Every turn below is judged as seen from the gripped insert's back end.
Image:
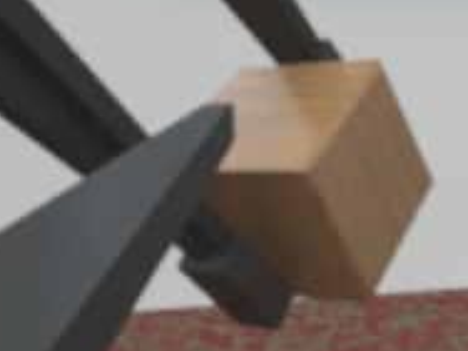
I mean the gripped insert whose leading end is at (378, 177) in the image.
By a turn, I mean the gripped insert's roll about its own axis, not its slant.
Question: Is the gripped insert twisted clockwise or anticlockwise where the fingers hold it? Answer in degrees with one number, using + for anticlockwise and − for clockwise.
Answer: 13
